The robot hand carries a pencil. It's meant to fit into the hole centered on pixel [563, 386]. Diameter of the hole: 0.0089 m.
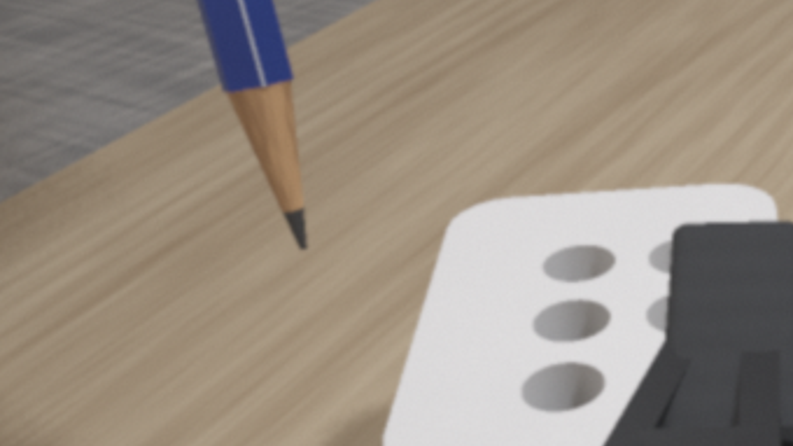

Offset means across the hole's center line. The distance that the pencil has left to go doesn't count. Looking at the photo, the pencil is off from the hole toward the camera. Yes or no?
No
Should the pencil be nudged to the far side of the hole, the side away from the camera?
No
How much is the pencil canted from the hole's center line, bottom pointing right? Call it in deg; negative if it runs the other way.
+2
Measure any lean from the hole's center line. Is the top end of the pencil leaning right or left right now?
Left
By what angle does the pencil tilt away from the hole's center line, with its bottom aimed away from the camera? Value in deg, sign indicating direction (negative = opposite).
-17
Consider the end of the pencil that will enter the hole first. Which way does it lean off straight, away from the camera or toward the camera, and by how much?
Toward the camera, 17°
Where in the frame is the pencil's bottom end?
(303, 249)
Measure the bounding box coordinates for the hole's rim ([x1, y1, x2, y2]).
[520, 362, 605, 412]
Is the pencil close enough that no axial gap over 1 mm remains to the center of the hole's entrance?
No
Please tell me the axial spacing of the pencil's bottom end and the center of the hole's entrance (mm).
10.3
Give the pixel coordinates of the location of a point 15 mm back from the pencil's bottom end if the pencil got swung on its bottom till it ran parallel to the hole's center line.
(270, 125)
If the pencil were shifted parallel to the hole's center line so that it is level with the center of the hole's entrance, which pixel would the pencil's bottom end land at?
(324, 327)
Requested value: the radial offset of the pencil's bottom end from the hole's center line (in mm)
32.2
